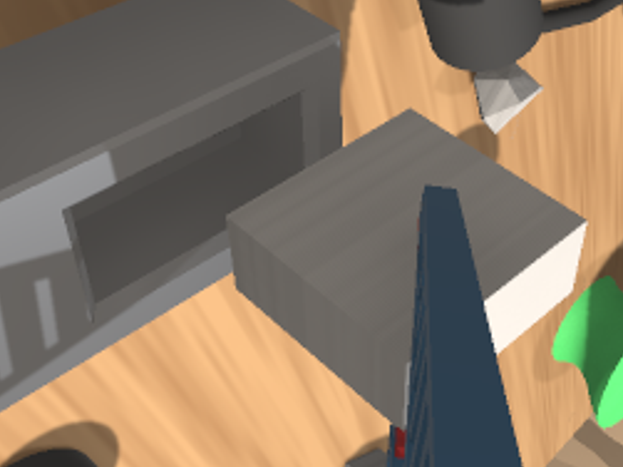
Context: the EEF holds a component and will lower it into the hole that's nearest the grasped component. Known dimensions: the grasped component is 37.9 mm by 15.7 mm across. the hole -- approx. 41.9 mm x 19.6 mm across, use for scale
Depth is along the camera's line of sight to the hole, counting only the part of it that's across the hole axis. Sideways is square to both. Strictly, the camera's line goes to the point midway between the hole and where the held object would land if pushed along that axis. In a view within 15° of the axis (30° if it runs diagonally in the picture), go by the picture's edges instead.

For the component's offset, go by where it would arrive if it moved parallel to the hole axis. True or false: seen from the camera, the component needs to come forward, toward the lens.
True
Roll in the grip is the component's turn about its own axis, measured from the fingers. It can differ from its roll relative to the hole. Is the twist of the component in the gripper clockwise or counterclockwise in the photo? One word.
counterclockwise
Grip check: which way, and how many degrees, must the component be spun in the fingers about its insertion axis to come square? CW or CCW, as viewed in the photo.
CW 7.7°
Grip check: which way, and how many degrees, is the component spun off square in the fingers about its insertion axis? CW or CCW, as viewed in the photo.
CCW 7.7°
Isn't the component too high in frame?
Yes
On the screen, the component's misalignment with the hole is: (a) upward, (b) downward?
(a) upward
